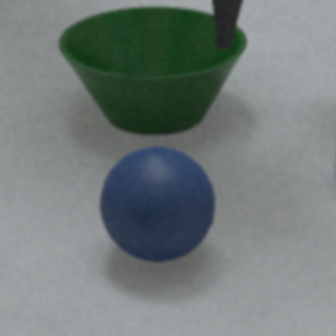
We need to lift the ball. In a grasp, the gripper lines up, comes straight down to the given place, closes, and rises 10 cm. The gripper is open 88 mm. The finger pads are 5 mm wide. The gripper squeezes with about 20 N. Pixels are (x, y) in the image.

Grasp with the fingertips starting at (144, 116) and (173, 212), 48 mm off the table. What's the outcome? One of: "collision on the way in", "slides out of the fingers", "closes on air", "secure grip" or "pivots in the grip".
slides out of the fingers
